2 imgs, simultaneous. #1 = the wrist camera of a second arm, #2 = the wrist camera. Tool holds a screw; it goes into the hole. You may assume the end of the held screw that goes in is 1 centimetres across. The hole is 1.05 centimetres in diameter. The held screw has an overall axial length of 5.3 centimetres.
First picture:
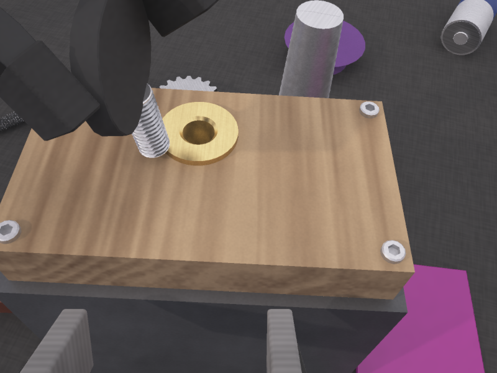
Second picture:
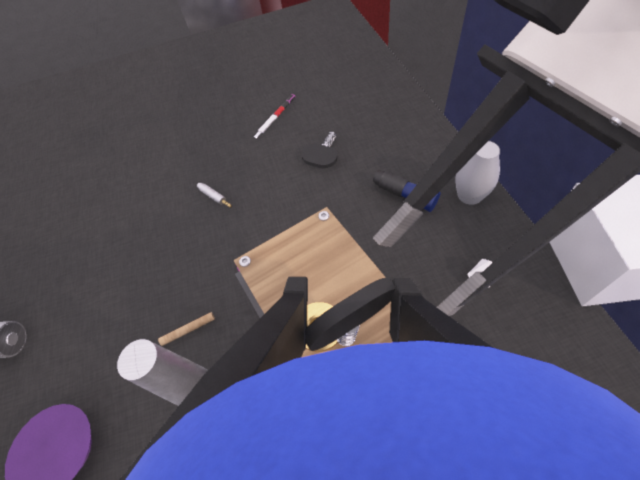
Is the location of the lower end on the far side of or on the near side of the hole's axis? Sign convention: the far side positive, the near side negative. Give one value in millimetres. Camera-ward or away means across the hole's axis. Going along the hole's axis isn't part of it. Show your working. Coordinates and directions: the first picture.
The first picture: lower end at (154, 146), hole at (198, 130)
The second picture: lower end at (345, 336), hole at (318, 325)
Let g be the gap along the axis, d the offset away from the first picture's camera, and s the offset to the right in the first picture
s ≈ -14.3 mm
In the first picture it looks -4.4 mm out along the axis: 0.67 g + 0.74 d + 0.05 s = -4.4
In the second picture it looks 11.3 mm across the axis (right is positive): -0.9 d - 0.44 s = 11.3
Solving: g = 0.6 mm, d = -5.6 mm
Answer: -5.6

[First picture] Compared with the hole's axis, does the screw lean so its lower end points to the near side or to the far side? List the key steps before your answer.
If it were straight, the screw would be seen about 41° from end-on
It's seen about 40° from end-on
Its upper end leans 41 - 40 = 1° to the near side, so its lower end points to the far side
Answer: far side

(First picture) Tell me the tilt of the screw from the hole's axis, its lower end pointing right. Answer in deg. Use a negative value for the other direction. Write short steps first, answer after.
Lower end at (154, 146)
50 mm back along its center line: (100, 7)
If it were straight, that would be at (128, 0)
The difference has a component of 28.5 px left
At about 4.62 px/mm, that's 28.5 / 4.62 = 6.2 mm
Its upper end leans asin(6.2 / 50) = 7° that way, so its lower end points right
Answer: 7

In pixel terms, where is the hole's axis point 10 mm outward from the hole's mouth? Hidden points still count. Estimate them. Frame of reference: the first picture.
(197, 107)

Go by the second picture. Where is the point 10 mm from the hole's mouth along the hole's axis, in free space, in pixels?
(316, 318)

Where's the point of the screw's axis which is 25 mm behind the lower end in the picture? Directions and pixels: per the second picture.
(349, 322)

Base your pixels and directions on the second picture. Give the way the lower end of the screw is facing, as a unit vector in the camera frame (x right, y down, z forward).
[0.00, 0.47, 0.88]

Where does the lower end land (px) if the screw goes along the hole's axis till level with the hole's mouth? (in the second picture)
(345, 336)

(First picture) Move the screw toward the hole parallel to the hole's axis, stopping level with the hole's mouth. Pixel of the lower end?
(155, 147)
